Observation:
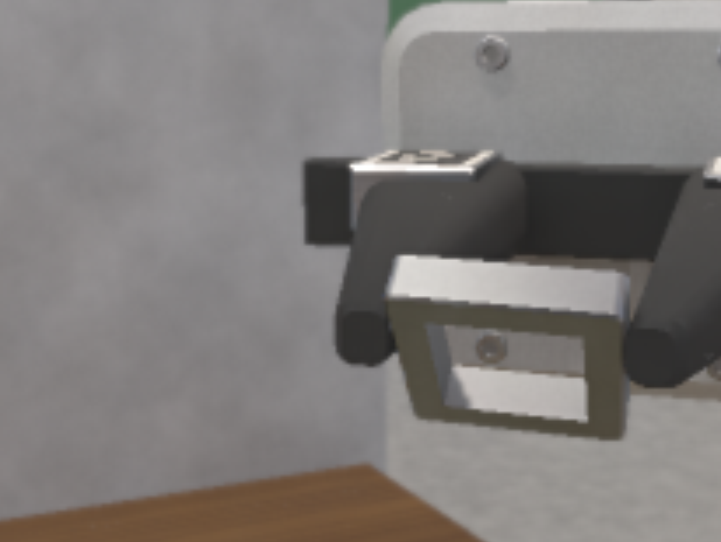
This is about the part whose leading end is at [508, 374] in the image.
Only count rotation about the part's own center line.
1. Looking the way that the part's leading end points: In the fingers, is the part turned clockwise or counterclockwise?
Counterclockwise
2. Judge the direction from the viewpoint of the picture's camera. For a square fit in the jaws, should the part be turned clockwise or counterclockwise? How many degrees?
Counterclockwise, 3°
